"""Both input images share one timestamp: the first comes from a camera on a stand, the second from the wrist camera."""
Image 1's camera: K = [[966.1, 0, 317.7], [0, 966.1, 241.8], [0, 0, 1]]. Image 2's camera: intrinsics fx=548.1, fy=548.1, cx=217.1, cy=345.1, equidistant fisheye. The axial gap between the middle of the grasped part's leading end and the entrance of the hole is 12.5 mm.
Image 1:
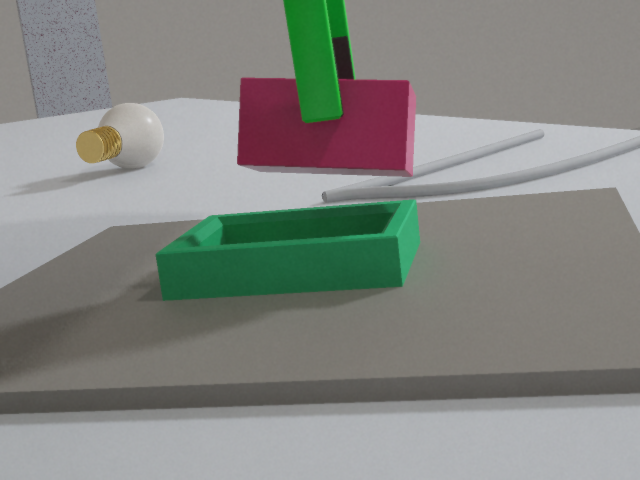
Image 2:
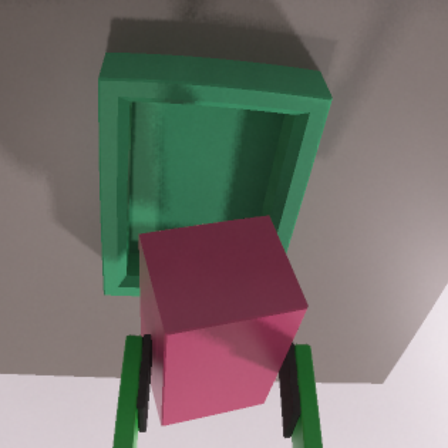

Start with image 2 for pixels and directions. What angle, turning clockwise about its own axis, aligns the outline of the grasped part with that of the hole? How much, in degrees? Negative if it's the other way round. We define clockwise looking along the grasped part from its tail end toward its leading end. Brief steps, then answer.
Across its leading end, its midline runs from [139, 297] to [251, 278]
Matched to the hole, that would run from [139, 296] to [251, 279]
So it's rolled about 2° counterclockwise
Final answer: 2
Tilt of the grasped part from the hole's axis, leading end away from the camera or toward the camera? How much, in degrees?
8 degrees toward
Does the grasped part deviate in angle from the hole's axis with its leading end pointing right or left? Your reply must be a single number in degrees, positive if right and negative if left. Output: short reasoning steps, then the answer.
Leading end at [196, 287]
20 mm back along its center line: [223, 373]
If it were straight, that would be at [199, 369]
The difference has a component of 24.1 px right
At about 5.42 px/mm, that's 24.1 / 5.42 = 4.4 mm
Its tail end leans asin(4.4 / 20) = 13° that way, so its leading end points left
Final answer: -13
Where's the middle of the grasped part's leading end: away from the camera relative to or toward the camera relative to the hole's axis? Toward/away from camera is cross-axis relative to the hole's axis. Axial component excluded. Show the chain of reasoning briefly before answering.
Image 2: leading end at [196, 287], hole at [200, 208]
Image 1: leading end at [327, 171], hole at [292, 224]
Let g be the gap along the axis, d the offset away from image 2's camera, and s the offset to the right in image 2
s ≈ -1.5 mm
In image 2 it looks 15.9 mm out along the axis: 0.64 g + 0.77 d + 0.01 s = 15.9
In image 1 it looks 11.7 mm out along the axis: 0.98 g - 0.02 d + 0.2 s = 11.7
Solving: g = 12.5 mm, d = 10.3 mm
Final answer: Away
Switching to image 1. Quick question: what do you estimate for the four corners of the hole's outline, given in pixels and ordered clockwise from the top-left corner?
[185, 245], [222, 218], [392, 204], [376, 231]
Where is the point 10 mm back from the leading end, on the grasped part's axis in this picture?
[329, 130]
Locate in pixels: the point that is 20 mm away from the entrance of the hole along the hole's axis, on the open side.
[282, 144]
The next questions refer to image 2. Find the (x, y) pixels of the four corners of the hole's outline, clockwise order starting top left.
[129, 106], [297, 120], [254, 287], [126, 281]
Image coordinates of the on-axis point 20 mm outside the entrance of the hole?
[204, 279]
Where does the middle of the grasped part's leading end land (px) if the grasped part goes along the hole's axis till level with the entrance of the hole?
[195, 245]
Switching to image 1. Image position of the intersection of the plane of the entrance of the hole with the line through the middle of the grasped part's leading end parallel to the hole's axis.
[333, 221]
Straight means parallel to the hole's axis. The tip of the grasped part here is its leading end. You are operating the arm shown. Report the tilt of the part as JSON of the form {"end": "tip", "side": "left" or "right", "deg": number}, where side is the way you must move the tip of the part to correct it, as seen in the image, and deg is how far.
{"end": "tip", "side": "right", "deg": 9}
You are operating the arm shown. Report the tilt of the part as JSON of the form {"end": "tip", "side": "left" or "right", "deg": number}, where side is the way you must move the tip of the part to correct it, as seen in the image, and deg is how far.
{"end": "tip", "side": "right", "deg": 9}
